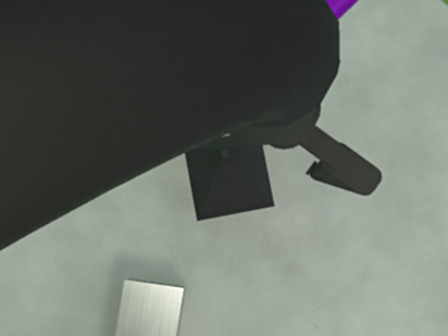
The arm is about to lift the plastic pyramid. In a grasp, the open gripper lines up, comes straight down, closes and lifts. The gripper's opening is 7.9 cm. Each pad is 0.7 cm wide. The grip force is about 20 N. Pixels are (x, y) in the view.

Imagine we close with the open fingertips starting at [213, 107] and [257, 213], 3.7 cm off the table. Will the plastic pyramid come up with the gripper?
Yes
